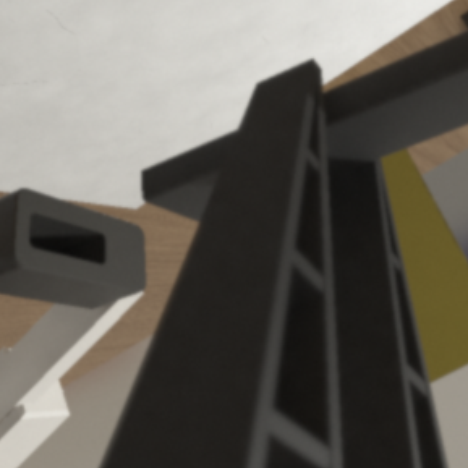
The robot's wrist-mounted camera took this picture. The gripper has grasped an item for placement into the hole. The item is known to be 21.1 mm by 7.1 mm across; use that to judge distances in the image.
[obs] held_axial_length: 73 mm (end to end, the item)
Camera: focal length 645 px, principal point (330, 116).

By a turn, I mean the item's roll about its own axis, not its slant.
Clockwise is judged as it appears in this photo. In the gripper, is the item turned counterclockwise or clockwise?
counterclockwise

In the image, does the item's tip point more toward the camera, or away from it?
away
